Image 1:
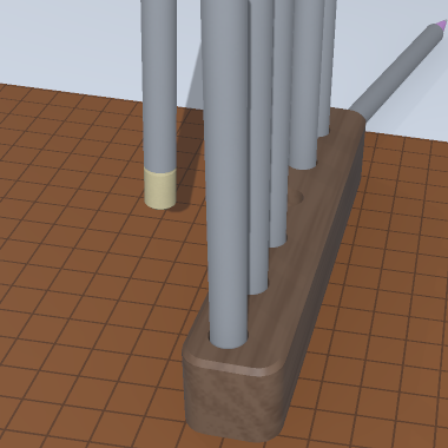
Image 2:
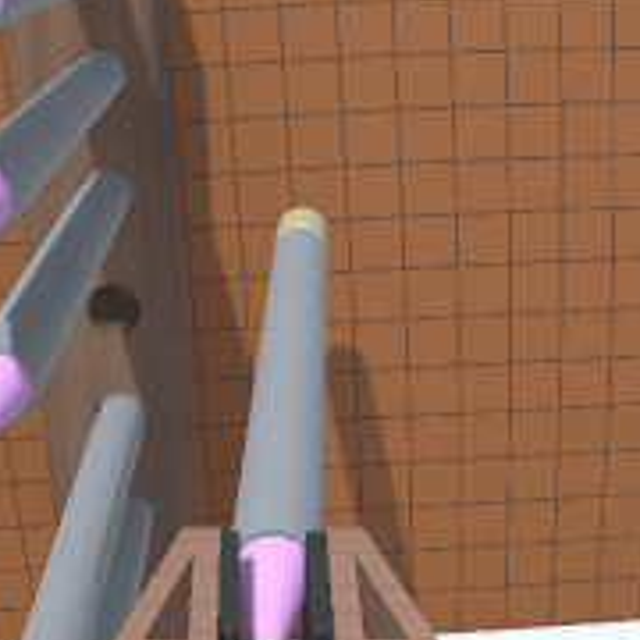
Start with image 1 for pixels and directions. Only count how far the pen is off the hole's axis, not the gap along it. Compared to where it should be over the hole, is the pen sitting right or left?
left
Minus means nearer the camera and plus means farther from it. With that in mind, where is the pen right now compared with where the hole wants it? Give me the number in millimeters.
-3.6 mm
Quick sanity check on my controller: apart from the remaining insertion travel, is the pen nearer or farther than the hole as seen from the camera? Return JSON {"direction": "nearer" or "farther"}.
{"direction": "nearer"}
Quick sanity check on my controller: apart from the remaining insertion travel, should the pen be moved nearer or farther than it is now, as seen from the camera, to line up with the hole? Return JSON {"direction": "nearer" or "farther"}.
{"direction": "farther"}
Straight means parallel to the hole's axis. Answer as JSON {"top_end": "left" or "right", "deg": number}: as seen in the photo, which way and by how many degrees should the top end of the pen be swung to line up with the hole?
{"top_end": "left", "deg": 2.5}
